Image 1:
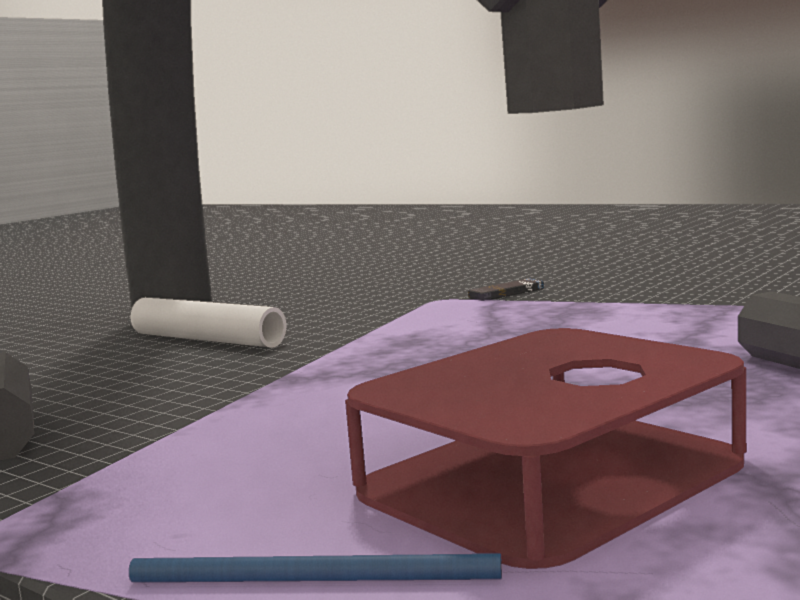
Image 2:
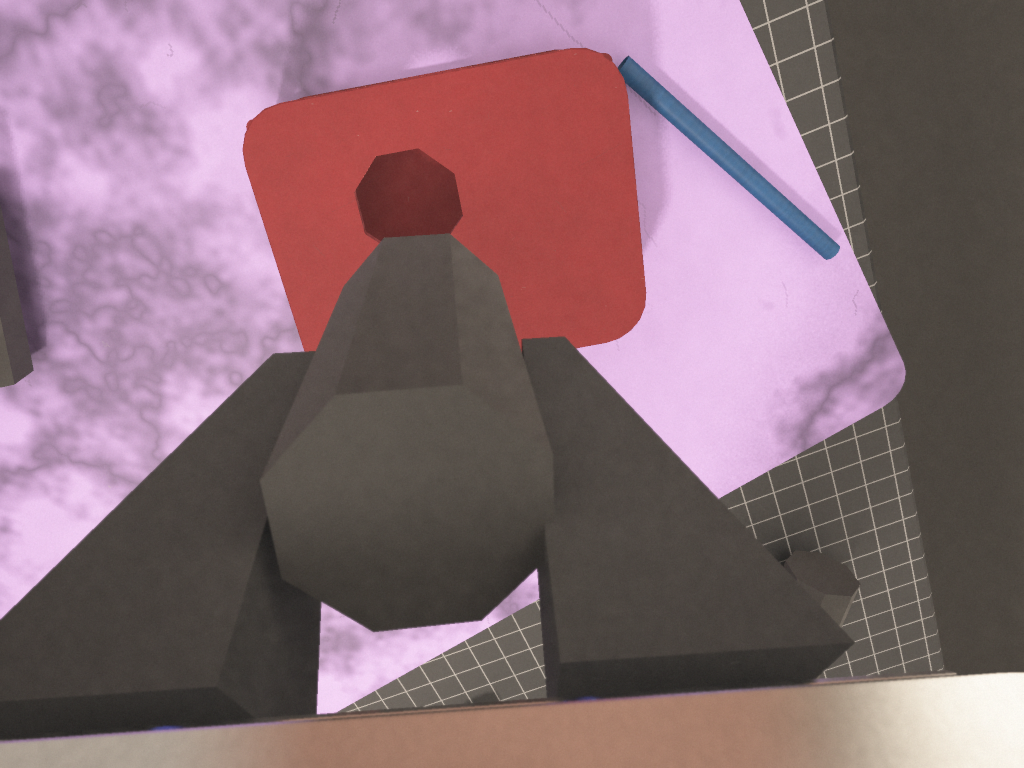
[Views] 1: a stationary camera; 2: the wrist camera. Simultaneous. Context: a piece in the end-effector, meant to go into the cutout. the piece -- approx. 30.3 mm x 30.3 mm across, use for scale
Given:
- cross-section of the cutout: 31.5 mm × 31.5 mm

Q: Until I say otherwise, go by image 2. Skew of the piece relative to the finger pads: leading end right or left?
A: Left

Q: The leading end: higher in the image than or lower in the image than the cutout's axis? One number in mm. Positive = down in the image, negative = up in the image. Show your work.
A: Leading end at (424, 311), cutout at (409, 204)
Gap along the axis ≈ 89.5 mm
Pushed straight in, it lands at (438, 218)
Its miss has a component of 15.0 px down in the image
Scale that way ≈ 3.23 px/mm
Offset = 15.0 / 3.23 = 4.6 mm
Final answer: 4.6

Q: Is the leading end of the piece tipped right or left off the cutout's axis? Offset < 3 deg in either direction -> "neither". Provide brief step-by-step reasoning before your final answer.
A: Leading end at (424, 311)
50 mm back along its center line: (419, 424)
If it were straight, that would be at (406, 430)
The difference has a component of 12.7 px right
At about 7.39 px/mm, that's 12.7 / 7.39 = 1.7 mm
Its back end leans asin(1.7 / 50) = 2° that way, so its leading end points left
Final answer: neither

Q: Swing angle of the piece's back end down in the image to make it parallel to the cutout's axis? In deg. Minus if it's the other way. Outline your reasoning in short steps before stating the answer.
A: Leading end at (424, 311)
50 mm back along its center line: (419, 424)
If it were straight, that would be at (406, 430)
The difference has a component of 5.2 px up in the image
At about 6.49 px/mm, that's 5.2 / 6.49 = 0.8 mm
Its back end leans asin(0.8 / 50) = 1° that way, so its leading end points down in the image
Final answer: 1
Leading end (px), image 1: (556, 108)
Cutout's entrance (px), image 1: (596, 371)
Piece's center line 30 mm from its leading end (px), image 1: (550, 13)
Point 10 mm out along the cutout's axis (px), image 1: (595, 343)
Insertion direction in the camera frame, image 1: [0.08, 0.98, 0.20]
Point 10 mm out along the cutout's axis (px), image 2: (406, 210)
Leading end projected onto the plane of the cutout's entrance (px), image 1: (567, 374)

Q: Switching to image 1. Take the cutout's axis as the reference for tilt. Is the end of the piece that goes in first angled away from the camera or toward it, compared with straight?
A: away

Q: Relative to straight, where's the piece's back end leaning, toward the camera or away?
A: It's leaning toward the camera.
